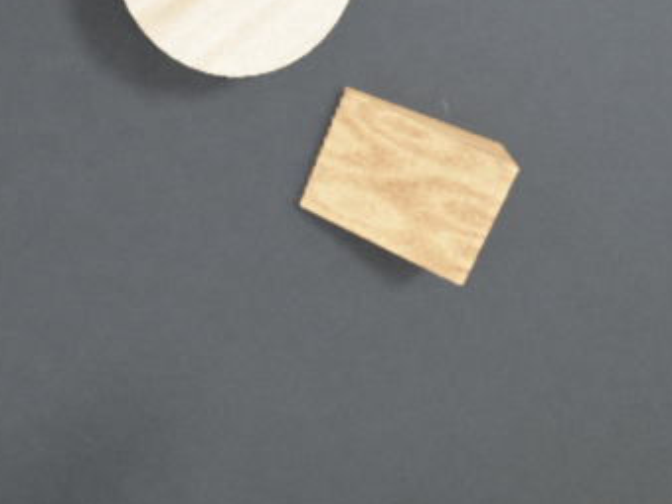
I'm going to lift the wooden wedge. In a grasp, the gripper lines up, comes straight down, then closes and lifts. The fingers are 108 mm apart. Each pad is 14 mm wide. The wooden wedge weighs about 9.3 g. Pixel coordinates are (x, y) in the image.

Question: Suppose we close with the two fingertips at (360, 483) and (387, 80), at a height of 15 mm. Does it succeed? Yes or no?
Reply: No
